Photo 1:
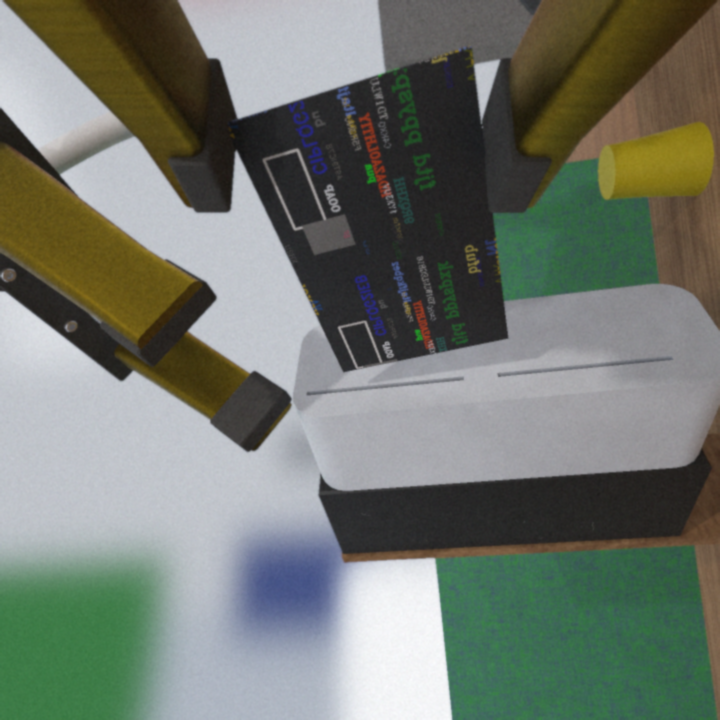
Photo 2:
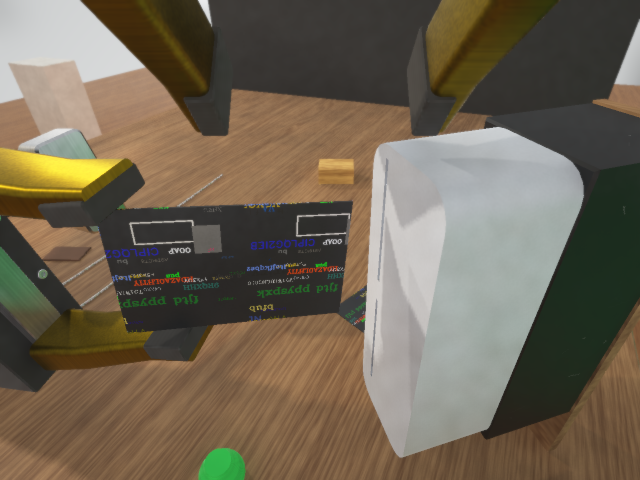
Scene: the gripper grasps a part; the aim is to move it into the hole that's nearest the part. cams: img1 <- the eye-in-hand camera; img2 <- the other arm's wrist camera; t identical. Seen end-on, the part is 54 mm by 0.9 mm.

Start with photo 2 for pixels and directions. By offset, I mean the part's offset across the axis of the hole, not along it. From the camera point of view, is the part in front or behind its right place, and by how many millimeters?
Behind, 10.6 mm

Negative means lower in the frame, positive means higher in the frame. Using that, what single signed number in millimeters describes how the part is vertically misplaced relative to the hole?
-10.7 mm

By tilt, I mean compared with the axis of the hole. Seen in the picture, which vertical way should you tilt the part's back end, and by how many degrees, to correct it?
Down, 7°

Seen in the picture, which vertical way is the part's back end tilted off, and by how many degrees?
Up, 7°

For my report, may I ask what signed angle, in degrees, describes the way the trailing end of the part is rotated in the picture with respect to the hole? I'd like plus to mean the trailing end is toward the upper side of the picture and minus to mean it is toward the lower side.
+7°
